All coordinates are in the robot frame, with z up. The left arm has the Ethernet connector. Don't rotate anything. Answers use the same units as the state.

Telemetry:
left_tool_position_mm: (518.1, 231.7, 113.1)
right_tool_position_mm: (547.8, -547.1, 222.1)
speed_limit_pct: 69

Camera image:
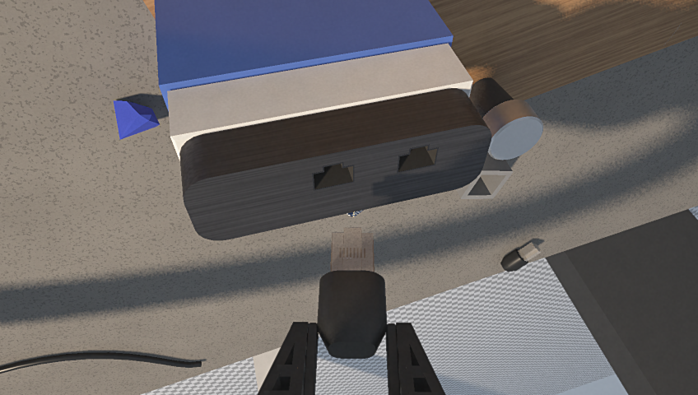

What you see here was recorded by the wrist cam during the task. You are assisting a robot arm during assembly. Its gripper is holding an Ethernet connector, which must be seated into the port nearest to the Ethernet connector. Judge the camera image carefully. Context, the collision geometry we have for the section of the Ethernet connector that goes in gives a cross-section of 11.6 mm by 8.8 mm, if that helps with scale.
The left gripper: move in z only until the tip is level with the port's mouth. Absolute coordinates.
(518.1, 231.7, 92.4)
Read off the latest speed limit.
69%
